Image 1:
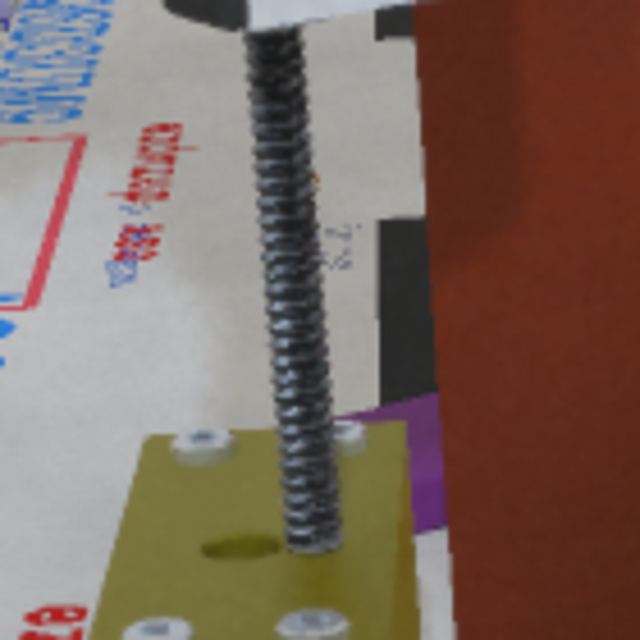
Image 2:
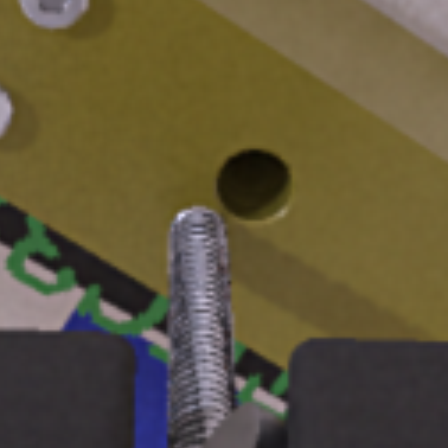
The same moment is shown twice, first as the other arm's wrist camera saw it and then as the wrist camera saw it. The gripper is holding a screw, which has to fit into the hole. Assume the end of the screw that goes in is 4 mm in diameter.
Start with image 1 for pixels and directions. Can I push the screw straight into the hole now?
No. Move the screw 5 mm to the left and 2 mm further from the camera. Then push it straight in.
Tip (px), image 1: [314, 546]
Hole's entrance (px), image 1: [242, 546]
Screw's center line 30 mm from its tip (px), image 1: [277, 91]
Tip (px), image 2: [198, 232]
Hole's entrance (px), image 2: [254, 186]
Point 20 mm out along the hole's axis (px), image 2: [267, 307]
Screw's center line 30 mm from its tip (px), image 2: [203, 439]
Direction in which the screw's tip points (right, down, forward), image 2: [0.01, -0.41, 0.91]
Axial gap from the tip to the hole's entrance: 0 mm
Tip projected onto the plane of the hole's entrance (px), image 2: [198, 231]
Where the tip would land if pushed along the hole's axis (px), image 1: [315, 549]
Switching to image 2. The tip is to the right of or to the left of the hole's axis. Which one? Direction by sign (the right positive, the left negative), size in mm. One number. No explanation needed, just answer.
-4
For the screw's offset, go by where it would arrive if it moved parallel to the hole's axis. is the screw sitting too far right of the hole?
no
